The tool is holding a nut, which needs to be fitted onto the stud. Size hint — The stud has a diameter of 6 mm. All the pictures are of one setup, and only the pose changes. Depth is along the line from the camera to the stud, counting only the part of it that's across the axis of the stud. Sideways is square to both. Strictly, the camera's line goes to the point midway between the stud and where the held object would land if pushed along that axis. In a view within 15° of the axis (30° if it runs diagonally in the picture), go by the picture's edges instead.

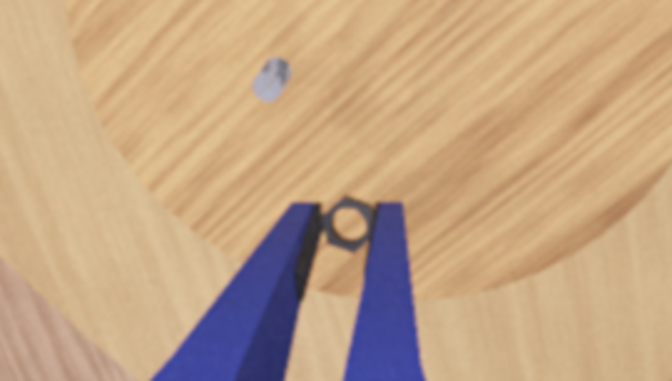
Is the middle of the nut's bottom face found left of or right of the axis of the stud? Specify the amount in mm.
right, 24.6 mm
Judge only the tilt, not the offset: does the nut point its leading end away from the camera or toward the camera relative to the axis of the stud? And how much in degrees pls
away, 17.3°
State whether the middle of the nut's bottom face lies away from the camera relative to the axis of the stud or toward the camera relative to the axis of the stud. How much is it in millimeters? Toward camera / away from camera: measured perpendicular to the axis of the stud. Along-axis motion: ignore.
away, 19.5 mm
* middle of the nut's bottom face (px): (351, 221)
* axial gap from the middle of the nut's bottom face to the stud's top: 1.8 mm

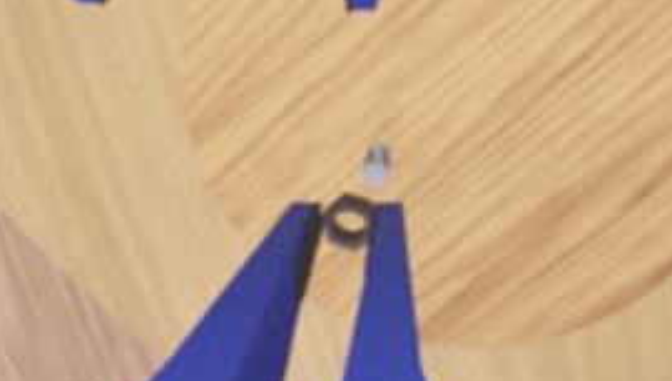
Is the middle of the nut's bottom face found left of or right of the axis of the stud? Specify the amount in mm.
left, 3.0 mm
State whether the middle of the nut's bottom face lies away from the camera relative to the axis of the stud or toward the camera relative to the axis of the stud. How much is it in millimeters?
away, 0.9 mm
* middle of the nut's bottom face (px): (352, 215)
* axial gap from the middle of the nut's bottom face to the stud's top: 18.3 mm

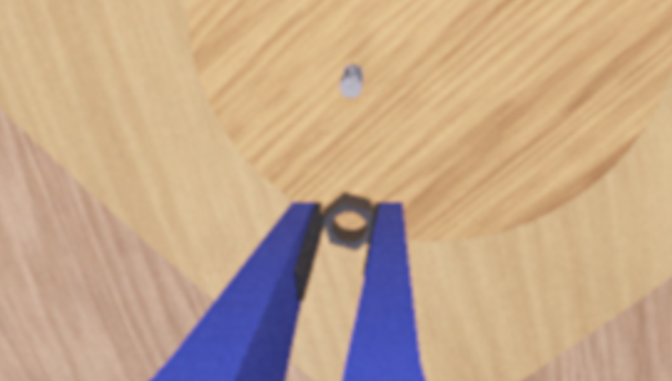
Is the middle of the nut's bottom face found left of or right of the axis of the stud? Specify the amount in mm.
right, 4.4 mm
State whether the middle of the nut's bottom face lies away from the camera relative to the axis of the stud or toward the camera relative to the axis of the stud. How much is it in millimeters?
away, 1.9 mm
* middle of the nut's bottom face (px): (351, 214)
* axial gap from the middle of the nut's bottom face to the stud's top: 60.0 mm

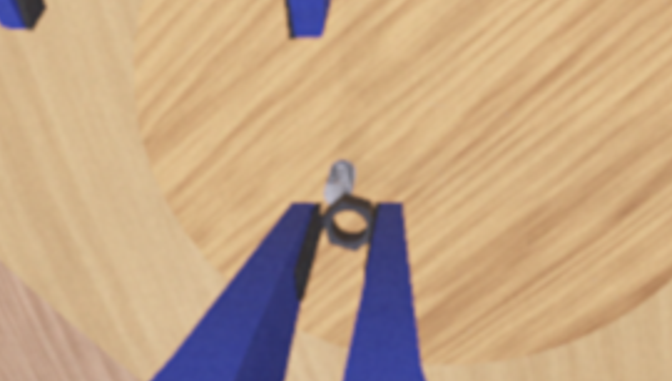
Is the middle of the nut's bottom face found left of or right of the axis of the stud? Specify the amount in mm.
right, 3.7 mm
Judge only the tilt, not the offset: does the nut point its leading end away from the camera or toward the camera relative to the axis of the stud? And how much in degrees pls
away, 5.0°
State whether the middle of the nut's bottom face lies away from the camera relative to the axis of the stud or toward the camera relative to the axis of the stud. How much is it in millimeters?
away, 0.6 mm
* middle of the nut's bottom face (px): (351, 216)
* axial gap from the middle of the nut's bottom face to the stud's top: 5.9 mm

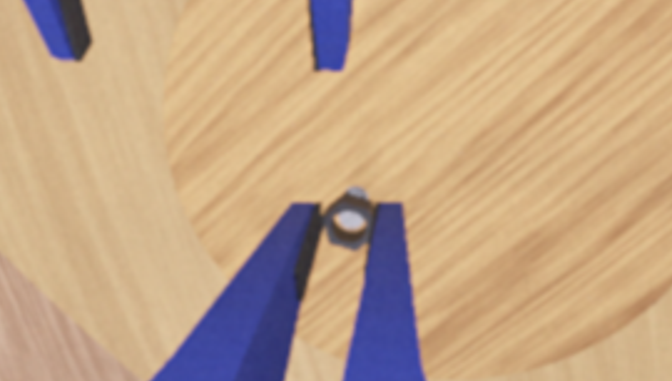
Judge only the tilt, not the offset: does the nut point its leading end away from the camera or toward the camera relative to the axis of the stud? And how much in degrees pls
away, 0.4°
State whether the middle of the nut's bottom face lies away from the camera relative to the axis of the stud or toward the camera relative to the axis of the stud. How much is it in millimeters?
toward, 10.1 mm
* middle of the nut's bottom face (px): (351, 215)
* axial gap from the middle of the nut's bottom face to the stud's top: 17.6 mm

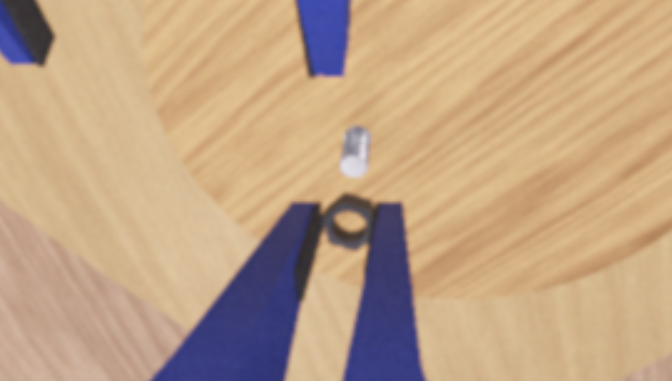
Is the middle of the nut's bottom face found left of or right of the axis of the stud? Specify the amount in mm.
right, 0.8 mm
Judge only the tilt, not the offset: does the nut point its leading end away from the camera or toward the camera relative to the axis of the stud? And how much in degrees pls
away, 15.7°
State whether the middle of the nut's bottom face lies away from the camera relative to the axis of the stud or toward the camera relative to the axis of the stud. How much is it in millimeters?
away, 1.8 mm
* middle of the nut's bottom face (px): (351, 215)
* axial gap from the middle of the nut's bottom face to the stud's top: 12.6 mm

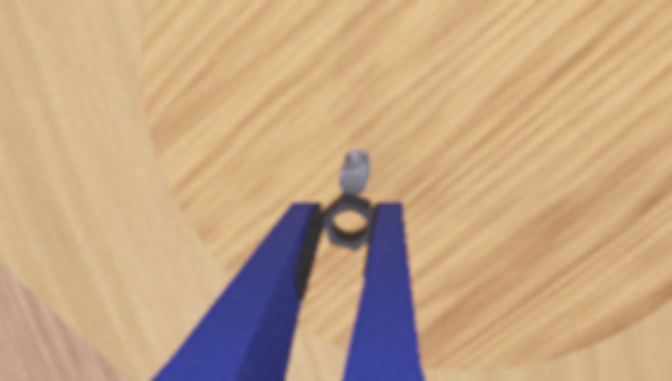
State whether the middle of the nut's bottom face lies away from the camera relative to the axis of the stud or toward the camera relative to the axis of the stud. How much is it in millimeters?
away, 6.5 mm
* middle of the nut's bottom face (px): (350, 215)
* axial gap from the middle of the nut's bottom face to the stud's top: 0.9 mm

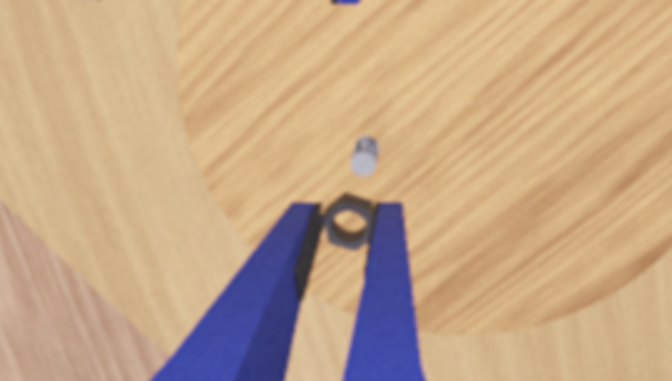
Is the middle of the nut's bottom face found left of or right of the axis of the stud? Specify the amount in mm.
0.0 mm
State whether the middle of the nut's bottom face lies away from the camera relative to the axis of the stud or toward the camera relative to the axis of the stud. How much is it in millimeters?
0.0 mm
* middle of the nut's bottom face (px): (351, 215)
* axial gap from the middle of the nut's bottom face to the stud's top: 24.6 mm
